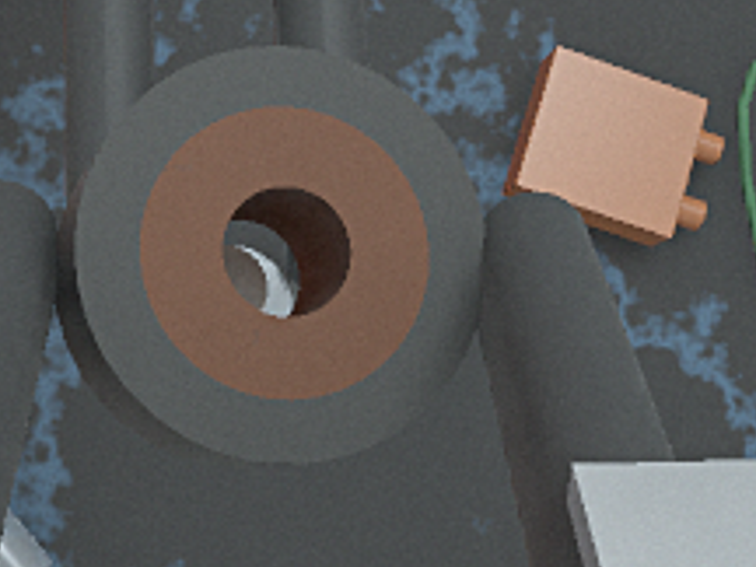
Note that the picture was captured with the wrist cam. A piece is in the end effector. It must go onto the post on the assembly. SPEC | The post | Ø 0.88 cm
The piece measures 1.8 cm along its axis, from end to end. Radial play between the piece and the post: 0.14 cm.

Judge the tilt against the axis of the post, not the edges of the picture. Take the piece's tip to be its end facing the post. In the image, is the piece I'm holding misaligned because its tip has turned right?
No
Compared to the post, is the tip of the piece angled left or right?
Left.
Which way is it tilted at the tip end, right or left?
left
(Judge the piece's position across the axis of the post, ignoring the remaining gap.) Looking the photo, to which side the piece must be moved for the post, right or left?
Left
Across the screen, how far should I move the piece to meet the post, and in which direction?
1.8 mm to the left
